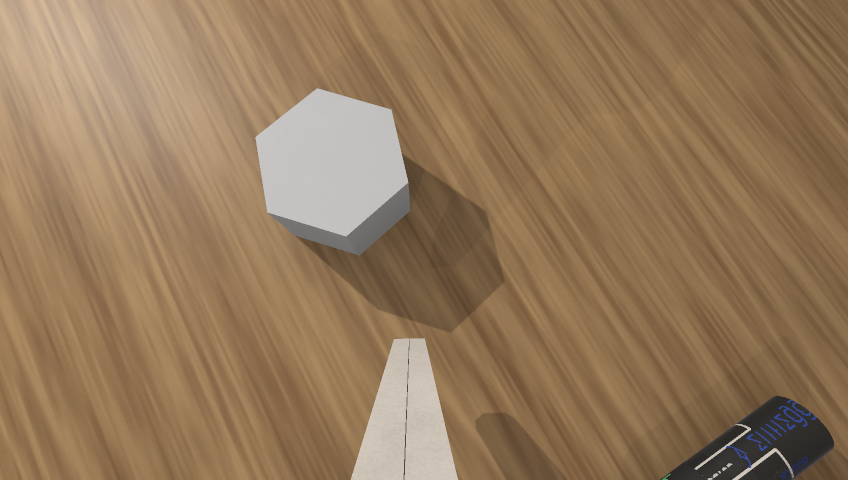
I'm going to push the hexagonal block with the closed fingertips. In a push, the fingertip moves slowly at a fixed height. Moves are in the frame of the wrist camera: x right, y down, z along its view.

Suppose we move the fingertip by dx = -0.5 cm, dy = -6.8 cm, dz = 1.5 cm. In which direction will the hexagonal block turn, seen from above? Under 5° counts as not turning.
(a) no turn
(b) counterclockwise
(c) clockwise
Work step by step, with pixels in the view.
The push goes from (409, 346) to (397, 149).
In the view, it goes mostly up.
The center of mass is at (339, 177). Projected to the push's height, it's at (334, 167).
The push's line passes right of the center of mass.
Pushing up, right of the center of mass, turns it counterclockwise.
Answer: b

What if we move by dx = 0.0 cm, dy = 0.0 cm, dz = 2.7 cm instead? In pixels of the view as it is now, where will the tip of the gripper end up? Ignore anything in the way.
(411, 330)
